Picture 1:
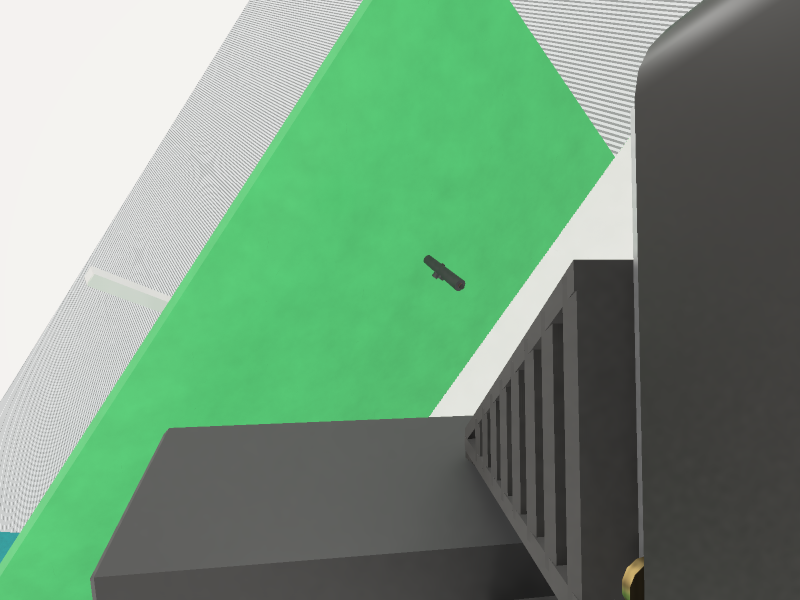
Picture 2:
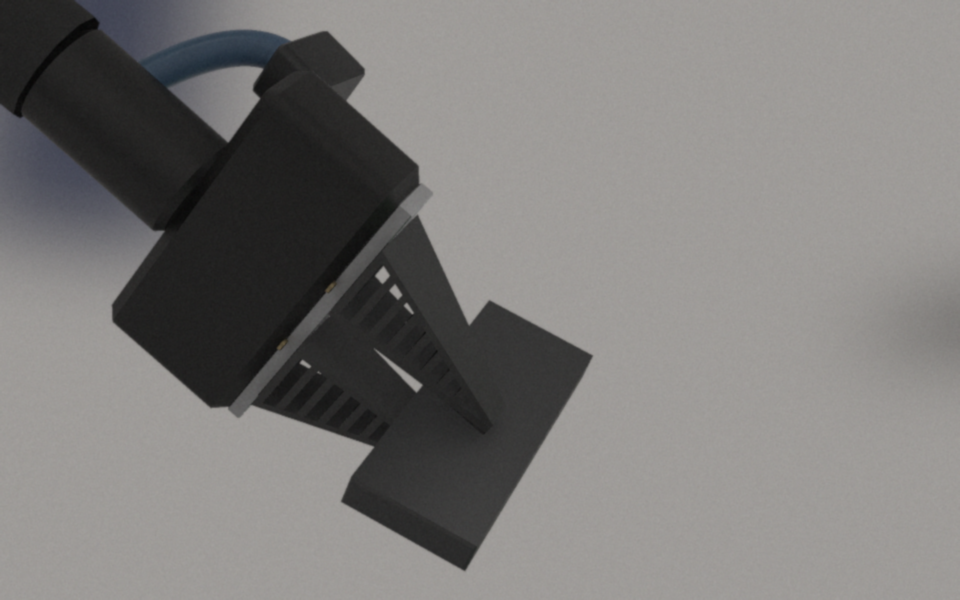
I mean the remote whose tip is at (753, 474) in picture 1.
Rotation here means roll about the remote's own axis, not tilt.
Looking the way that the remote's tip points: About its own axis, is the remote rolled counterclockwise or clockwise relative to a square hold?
clockwise
